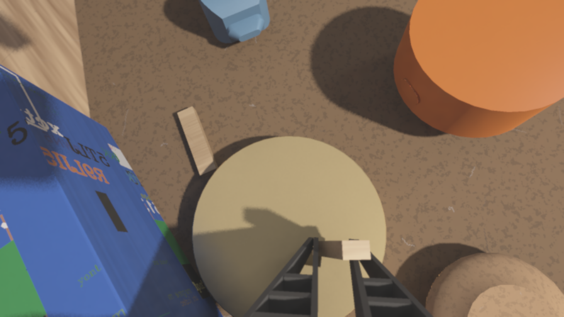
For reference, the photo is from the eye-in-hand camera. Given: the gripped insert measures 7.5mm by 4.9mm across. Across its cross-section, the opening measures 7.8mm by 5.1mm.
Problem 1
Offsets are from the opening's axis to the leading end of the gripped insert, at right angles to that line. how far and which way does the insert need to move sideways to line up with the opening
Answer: 4.4 mm left
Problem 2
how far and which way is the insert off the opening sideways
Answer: 4.4 mm right
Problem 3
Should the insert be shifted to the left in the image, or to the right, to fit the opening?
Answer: It should be shifted to the left.
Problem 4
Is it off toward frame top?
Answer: Yes
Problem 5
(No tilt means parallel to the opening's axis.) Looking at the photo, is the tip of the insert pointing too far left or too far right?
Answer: It's pointing too far left.
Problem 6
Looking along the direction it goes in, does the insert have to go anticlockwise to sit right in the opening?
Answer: No
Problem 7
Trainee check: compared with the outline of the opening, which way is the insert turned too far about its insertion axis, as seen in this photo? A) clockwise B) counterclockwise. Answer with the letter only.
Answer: B
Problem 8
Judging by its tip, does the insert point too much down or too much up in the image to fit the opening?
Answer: up
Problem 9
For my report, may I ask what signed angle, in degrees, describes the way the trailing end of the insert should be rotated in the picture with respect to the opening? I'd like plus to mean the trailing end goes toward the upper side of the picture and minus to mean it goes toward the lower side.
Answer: +2°
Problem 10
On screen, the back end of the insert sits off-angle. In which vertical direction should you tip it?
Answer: Up
